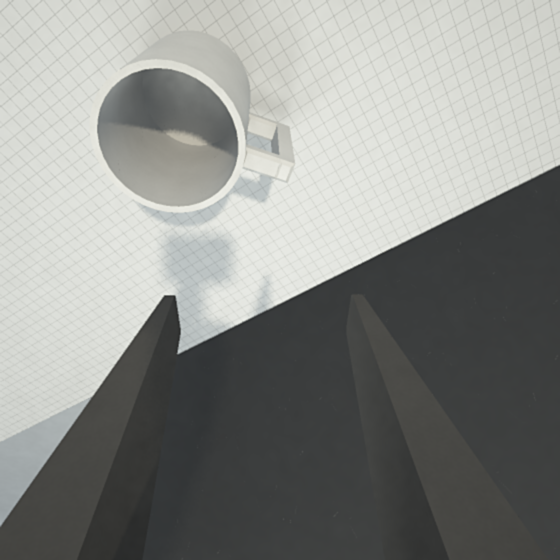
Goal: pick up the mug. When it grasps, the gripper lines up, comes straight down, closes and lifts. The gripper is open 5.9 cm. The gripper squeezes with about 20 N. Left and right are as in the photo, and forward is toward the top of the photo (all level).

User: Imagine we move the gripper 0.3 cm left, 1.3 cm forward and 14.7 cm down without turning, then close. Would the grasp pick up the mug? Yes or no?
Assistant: Yes

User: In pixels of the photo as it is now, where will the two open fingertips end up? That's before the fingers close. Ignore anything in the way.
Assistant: (209, 136) and (307, 137)

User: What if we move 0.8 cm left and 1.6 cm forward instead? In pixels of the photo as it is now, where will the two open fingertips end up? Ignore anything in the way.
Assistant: (147, 276) and (329, 276)

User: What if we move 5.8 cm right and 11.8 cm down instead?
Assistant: (314, 175) and (417, 176)

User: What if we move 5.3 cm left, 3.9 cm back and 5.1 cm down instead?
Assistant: (97, 307) and (218, 307)

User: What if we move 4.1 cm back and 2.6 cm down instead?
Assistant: (200, 344) and (331, 344)

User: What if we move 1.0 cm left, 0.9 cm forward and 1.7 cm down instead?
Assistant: (156, 263) and (317, 263)

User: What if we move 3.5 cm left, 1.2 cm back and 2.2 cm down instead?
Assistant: (102, 301) and (250, 301)

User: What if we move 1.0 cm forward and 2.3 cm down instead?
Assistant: (184, 253) and (341, 253)

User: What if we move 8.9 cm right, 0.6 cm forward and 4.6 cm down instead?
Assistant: (402, 227) and (537, 227)
